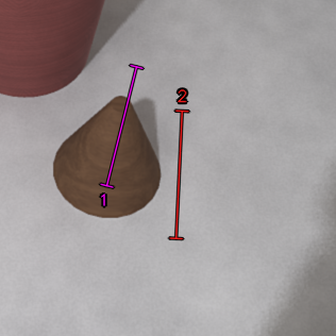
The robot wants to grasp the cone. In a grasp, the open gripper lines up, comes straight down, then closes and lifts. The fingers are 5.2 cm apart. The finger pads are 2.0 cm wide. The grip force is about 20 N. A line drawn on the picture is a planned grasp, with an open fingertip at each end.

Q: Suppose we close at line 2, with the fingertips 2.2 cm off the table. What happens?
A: The fingers miss it, and close on air.
